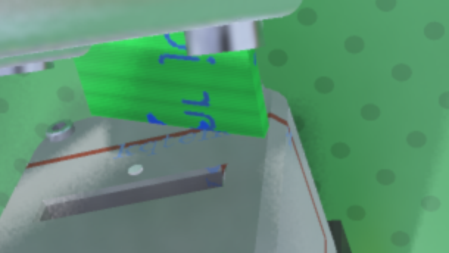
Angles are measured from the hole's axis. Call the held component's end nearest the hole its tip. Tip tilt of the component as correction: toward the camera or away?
As correction, the tip should be tilted 16.1° toward the camera.
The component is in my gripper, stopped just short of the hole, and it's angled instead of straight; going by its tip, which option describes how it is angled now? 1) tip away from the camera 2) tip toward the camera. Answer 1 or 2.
1
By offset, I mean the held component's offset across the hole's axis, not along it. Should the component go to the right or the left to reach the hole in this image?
The left
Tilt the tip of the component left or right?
Right
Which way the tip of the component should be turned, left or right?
It should be turned to the right.
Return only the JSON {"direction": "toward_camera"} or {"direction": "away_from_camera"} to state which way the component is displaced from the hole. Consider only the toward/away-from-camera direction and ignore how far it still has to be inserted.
{"direction": "toward_camera"}
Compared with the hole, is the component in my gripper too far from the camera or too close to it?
It's too close to the camera.
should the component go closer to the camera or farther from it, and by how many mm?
farther from the camera, 3 mm
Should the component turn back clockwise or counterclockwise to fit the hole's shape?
counterclockwise
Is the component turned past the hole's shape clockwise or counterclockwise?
clockwise
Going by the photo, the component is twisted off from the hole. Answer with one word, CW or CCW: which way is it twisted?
CW
